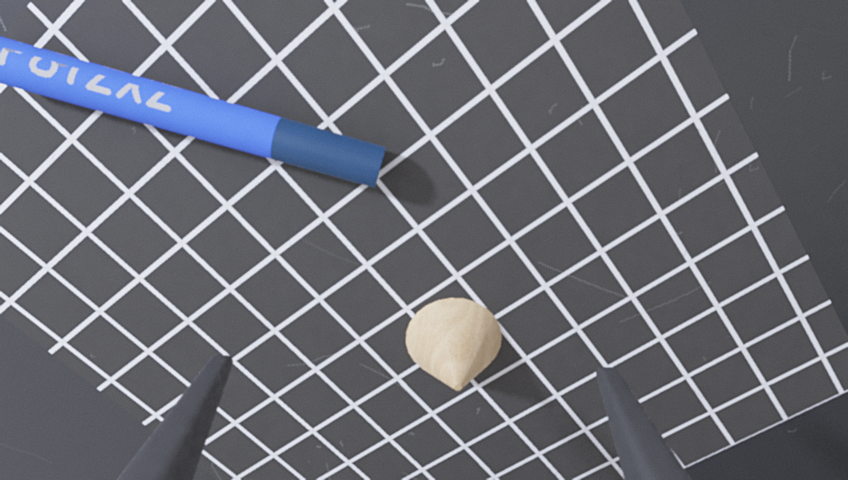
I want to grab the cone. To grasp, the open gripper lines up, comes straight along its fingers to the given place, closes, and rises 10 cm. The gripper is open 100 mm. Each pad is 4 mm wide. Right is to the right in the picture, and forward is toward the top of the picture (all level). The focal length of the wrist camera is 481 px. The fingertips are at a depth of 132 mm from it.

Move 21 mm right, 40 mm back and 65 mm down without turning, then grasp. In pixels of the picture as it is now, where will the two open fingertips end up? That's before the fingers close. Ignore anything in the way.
[352, 341] and [583, 348]

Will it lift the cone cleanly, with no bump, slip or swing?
No.

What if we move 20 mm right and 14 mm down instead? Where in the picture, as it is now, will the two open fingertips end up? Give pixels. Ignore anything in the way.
[317, 330] and [649, 341]
